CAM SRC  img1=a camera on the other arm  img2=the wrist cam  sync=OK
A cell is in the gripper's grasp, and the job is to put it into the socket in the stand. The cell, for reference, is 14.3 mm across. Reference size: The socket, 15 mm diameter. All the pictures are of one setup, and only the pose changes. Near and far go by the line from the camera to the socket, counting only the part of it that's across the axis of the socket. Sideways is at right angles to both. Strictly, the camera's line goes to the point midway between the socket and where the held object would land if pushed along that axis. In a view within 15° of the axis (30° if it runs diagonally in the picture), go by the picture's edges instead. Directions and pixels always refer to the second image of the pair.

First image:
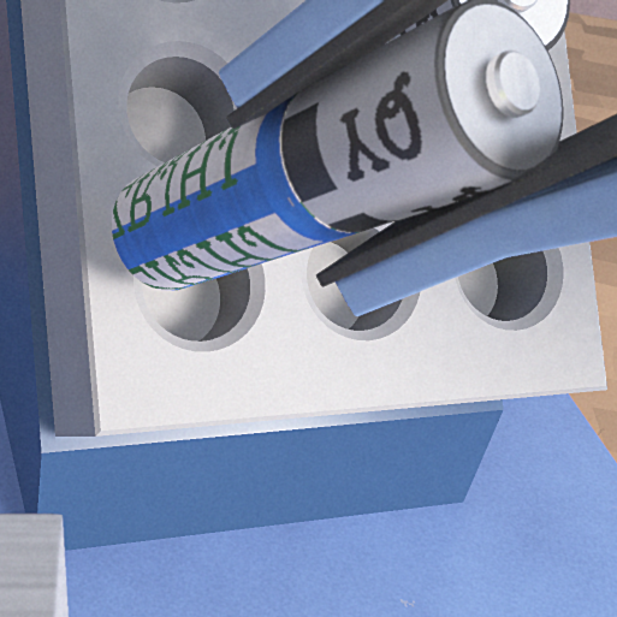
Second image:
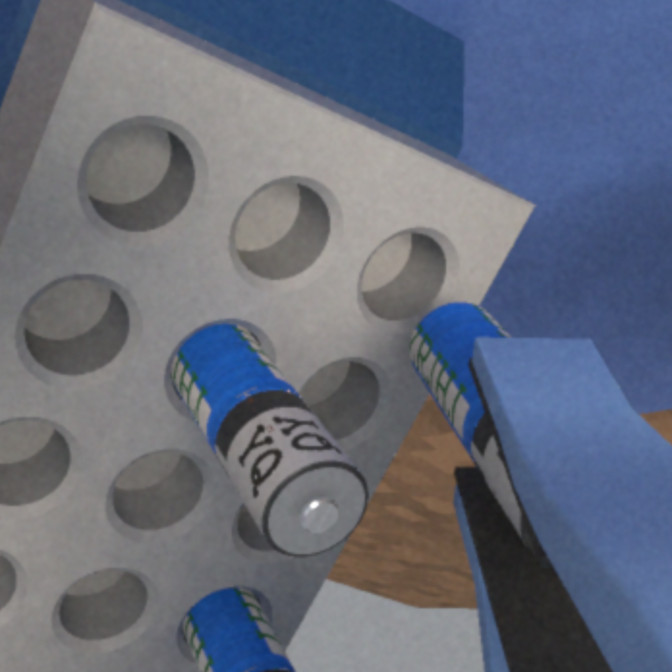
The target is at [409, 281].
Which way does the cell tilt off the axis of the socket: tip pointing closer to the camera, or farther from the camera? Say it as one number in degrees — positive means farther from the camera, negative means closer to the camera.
+14
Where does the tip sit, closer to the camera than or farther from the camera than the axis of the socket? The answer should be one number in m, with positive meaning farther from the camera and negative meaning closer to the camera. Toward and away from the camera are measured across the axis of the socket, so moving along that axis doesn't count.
+0.0083
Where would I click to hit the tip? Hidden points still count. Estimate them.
[454, 344]
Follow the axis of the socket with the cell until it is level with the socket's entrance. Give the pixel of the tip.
[428, 321]
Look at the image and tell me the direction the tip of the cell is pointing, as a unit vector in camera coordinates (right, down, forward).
[-0.12, -0.40, 0.91]

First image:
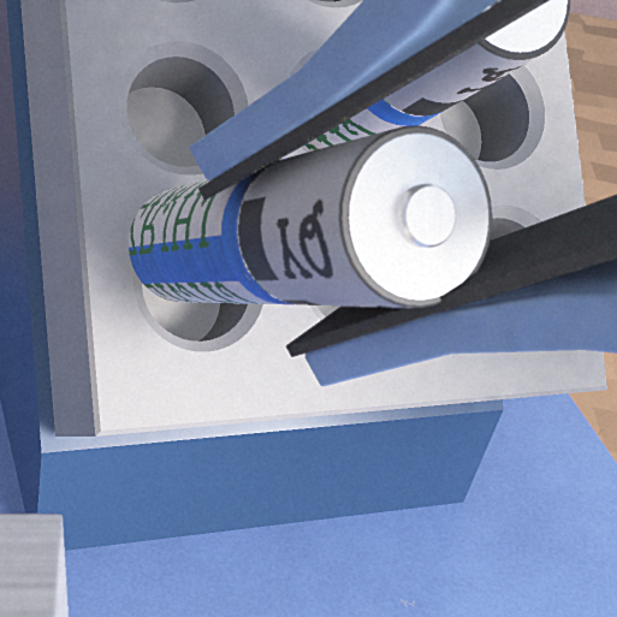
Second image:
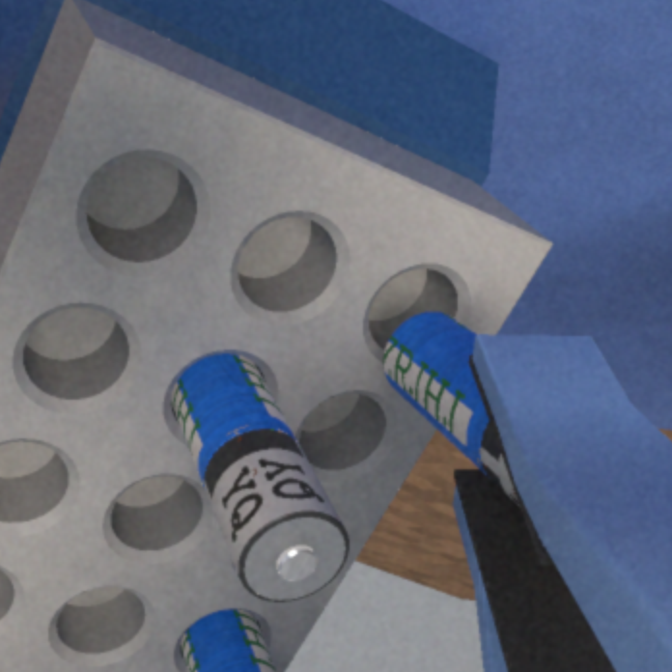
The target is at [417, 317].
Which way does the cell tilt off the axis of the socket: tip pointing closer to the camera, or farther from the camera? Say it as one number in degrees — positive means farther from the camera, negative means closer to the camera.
+7
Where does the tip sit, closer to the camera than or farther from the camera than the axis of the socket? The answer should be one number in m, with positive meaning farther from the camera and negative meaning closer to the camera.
+0.0046
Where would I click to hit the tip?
[425, 354]
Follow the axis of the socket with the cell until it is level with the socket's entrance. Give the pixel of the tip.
[418, 347]
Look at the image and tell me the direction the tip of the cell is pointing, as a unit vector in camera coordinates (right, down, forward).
[-0.29, -0.36, 0.89]

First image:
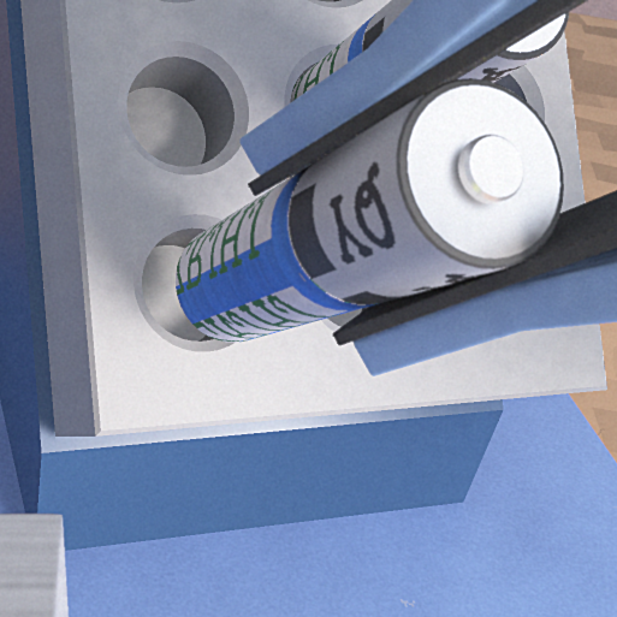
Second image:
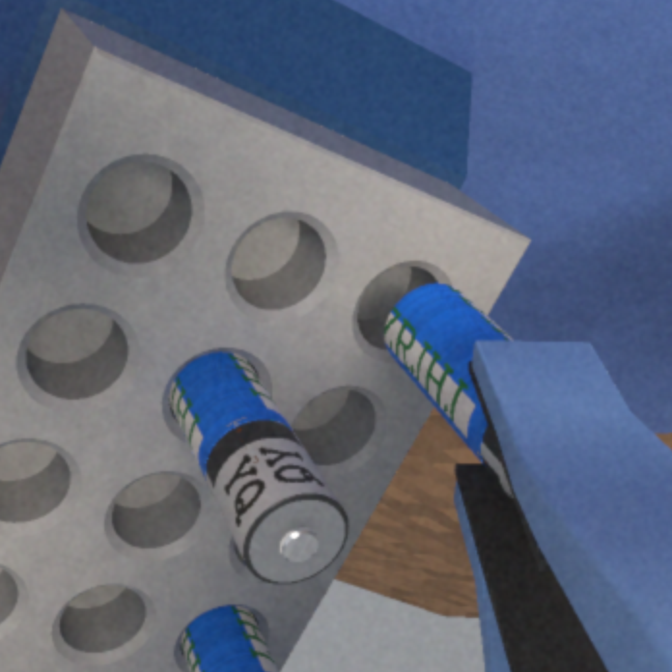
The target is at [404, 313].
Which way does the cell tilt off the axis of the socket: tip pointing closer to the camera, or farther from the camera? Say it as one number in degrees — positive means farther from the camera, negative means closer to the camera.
+1
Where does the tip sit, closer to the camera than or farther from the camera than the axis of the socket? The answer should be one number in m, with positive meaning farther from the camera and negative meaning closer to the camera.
-0.0013
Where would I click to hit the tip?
[427, 325]
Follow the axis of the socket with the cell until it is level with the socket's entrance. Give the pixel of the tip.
[404, 303]
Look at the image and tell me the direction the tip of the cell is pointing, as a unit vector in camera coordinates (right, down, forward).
[-0.29, -0.48, 0.83]
